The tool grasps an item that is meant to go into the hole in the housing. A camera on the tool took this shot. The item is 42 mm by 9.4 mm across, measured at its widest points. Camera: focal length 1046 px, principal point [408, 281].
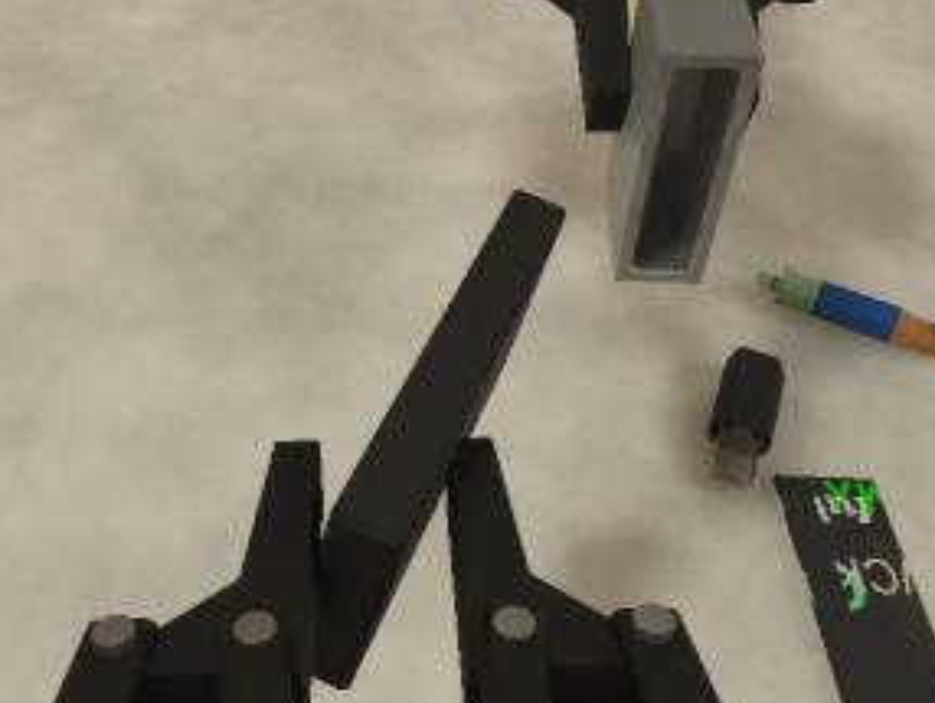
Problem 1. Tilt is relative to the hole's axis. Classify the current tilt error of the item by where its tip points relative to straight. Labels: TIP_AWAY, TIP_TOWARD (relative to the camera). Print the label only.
TIP_AWAY

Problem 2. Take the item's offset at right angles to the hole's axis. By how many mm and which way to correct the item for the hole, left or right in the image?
31 mm right

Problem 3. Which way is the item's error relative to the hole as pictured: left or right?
Left

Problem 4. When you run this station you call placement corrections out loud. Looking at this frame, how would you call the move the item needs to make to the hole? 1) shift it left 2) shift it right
2

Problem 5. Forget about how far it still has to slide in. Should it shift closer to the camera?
Yes

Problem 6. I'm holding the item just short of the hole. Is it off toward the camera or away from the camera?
It's off away from the camera.

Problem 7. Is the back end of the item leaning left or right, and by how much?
Left, 18°

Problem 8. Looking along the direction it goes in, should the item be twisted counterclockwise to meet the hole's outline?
Yes.

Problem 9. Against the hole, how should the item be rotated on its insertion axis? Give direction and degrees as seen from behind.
Anticlockwise 11°

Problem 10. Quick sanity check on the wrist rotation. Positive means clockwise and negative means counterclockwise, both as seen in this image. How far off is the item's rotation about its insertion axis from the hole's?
11°

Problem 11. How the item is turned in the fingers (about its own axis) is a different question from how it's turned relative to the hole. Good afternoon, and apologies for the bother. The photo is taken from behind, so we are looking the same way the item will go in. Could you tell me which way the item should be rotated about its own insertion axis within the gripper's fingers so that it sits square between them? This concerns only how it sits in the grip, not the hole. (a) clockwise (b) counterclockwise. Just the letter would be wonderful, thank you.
b
